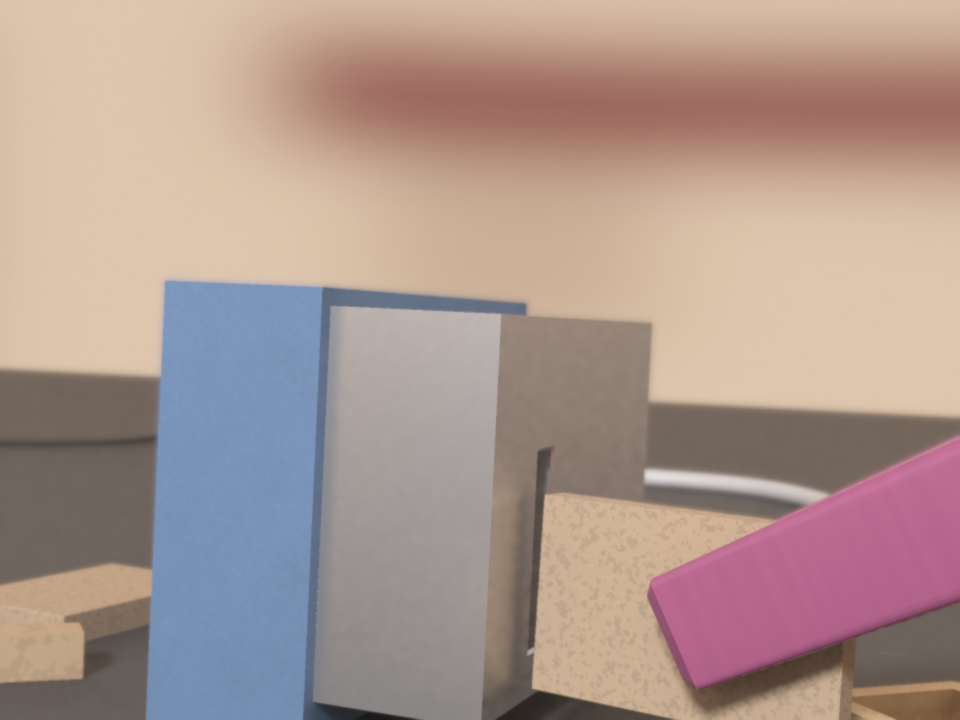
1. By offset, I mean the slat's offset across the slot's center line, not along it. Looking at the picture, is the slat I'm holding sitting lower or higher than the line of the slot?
lower
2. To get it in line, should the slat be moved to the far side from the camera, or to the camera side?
To the far side from the camera, 3.3 mm.
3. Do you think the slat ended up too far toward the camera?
Yes
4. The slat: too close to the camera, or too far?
Too close
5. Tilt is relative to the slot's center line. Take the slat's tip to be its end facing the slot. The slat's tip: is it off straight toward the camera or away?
Away, by 10°.
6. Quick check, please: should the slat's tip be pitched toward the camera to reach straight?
Yes
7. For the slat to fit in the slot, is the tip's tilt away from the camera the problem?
Yes
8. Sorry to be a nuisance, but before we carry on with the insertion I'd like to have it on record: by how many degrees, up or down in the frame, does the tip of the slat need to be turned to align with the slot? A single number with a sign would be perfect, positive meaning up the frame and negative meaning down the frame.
-2°
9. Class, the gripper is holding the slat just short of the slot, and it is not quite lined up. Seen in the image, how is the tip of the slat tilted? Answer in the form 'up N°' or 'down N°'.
up 2°
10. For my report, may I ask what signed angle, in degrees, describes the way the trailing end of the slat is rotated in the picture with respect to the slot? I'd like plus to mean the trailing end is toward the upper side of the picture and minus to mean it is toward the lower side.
-2°
